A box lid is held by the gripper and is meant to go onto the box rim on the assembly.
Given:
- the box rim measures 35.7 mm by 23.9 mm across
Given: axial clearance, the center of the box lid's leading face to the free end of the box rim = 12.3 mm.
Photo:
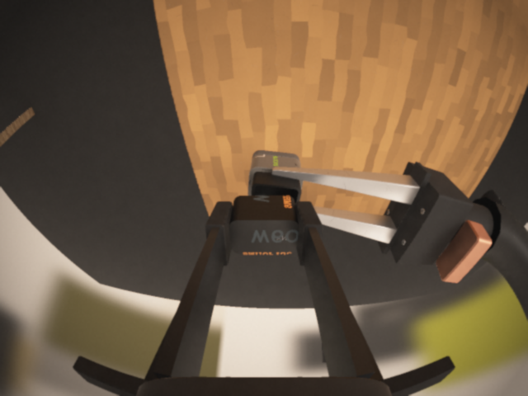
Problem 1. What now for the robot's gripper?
Swing the box lid's tail end 2° left, pivoting on its leading end. Twist it 6° clockwise, as seen from its tail end. Shift the box lid 8 mm right and 3 mm towards the camera. Then guide it straight on.
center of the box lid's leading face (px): (264, 212)
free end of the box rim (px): (275, 199)
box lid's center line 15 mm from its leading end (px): (264, 227)
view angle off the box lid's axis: 38°
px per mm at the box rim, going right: 1.4
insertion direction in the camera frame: [0.04, -0.56, 0.83]
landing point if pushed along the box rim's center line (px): (264, 202)
